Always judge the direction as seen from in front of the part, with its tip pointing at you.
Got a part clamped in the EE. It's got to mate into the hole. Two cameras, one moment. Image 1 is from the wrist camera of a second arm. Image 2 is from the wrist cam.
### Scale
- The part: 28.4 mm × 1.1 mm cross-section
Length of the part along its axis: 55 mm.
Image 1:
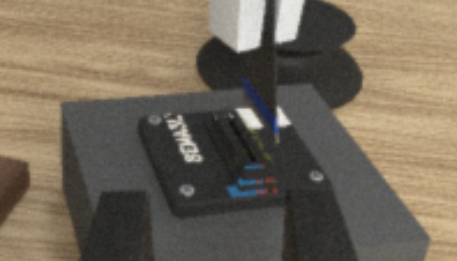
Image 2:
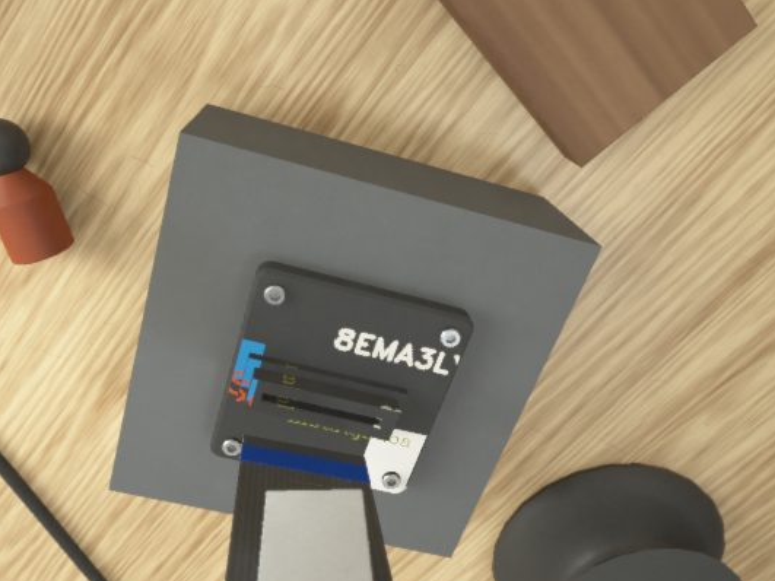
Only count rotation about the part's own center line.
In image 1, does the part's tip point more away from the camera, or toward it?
Away
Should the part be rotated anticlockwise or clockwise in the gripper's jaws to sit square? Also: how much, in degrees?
14 degrees clockwise
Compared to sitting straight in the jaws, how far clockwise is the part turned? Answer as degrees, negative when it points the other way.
-14
